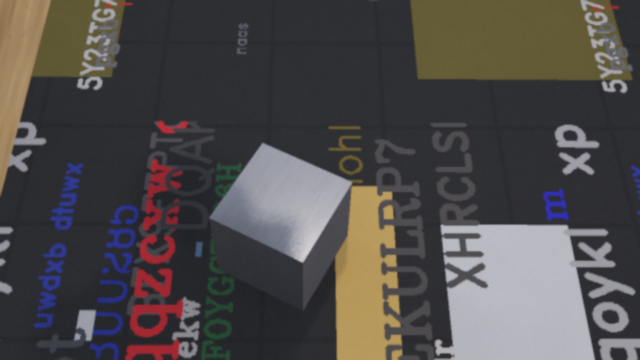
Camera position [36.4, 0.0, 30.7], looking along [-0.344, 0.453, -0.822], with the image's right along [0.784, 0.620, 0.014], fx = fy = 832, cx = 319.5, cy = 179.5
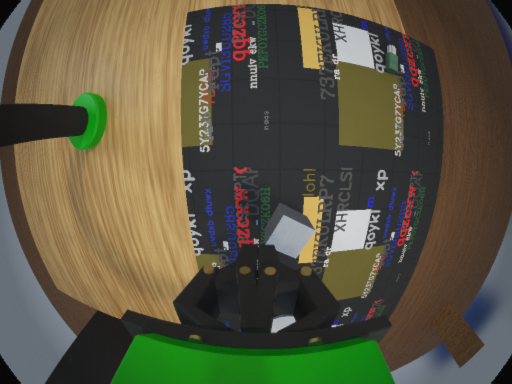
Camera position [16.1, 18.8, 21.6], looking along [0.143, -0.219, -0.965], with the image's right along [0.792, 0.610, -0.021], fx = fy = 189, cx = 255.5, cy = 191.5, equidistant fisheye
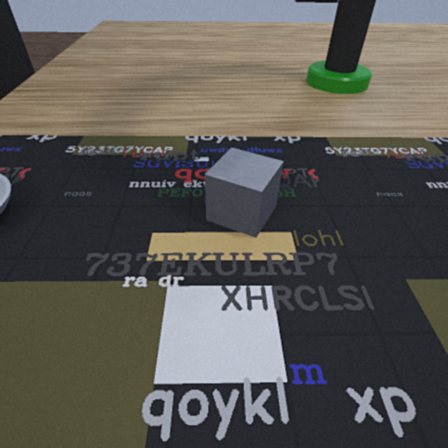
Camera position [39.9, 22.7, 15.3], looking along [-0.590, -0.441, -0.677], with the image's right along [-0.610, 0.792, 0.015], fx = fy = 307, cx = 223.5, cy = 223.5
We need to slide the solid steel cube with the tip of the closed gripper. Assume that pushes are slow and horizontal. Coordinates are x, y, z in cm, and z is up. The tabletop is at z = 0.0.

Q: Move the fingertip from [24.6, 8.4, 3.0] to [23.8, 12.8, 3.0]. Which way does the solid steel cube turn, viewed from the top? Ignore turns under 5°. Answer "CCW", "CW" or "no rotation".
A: CW
